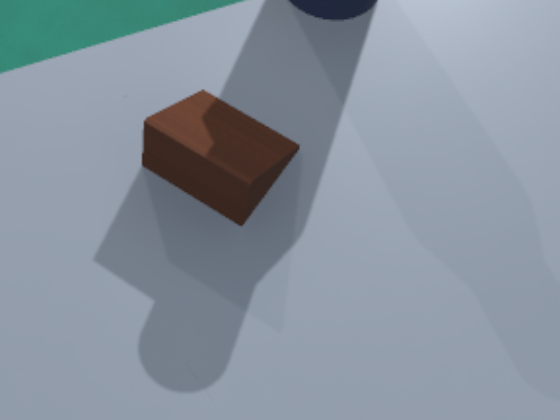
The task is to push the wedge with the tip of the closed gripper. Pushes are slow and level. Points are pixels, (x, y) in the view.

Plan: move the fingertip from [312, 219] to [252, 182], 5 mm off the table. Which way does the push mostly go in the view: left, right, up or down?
left

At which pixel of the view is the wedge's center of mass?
[215, 152]

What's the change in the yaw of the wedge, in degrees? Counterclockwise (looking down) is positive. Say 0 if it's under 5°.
0
